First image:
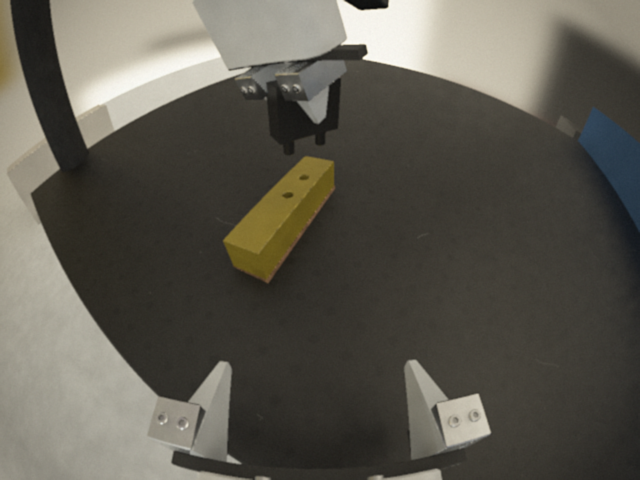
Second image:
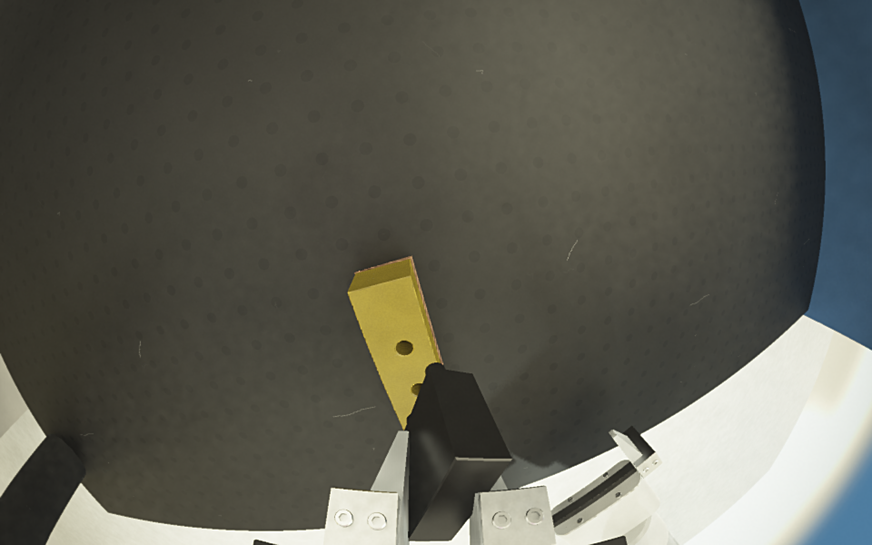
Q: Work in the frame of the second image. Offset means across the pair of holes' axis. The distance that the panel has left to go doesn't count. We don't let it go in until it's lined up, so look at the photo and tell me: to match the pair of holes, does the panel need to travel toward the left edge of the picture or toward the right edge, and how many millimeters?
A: Toward the left edge, 5 mm
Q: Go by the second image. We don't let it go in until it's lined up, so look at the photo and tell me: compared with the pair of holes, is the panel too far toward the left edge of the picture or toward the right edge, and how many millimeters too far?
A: Toward the right edge, 5 mm
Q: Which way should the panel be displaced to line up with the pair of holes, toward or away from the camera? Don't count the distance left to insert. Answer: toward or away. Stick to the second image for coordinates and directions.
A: away
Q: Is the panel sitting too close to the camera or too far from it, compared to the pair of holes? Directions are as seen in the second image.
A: Too close
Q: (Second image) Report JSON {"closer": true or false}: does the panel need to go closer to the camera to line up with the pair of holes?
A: {"closer": false}
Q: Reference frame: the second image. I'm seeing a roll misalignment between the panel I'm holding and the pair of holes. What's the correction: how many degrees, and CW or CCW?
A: 33° CCW
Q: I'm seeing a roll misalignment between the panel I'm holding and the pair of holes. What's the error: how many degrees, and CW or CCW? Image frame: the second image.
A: 33° CW
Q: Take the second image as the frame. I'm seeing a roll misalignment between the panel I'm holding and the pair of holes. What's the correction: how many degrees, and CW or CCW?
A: 33° CCW
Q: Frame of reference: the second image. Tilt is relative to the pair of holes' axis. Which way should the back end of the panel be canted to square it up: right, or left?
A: It should be canted left.
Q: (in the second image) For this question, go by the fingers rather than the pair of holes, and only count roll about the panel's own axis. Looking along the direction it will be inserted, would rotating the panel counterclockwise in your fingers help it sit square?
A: Yes
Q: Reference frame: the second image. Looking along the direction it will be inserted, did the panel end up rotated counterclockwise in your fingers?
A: No
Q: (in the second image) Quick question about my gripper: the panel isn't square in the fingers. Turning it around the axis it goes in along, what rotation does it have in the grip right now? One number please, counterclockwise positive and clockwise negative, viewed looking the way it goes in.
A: -19°
